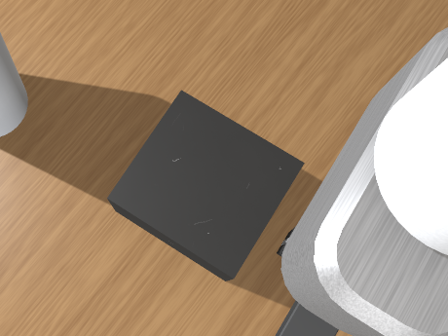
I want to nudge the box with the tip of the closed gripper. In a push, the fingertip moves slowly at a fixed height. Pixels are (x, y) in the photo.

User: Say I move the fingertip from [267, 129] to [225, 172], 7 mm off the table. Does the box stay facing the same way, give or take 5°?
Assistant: Yes.
